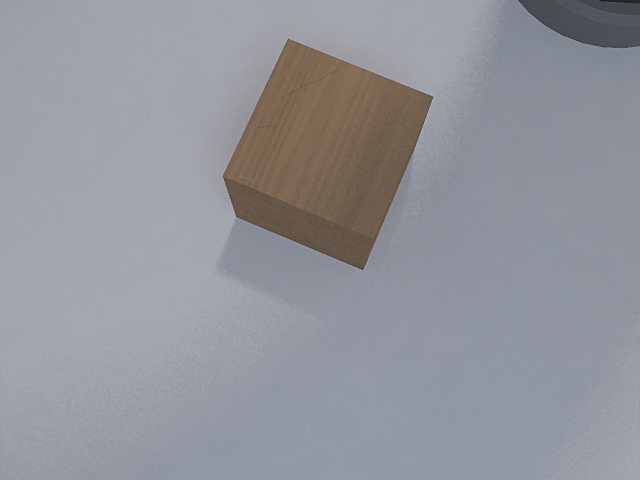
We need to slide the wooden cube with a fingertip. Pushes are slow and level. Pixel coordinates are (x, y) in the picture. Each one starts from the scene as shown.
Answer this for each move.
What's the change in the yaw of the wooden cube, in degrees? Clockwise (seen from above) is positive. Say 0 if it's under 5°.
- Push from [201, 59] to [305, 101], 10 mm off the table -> 30
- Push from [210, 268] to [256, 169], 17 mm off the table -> 30
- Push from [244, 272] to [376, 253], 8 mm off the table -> -20
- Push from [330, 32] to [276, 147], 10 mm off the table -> -31
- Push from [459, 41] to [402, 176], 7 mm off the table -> 26
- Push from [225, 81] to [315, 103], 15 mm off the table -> 31
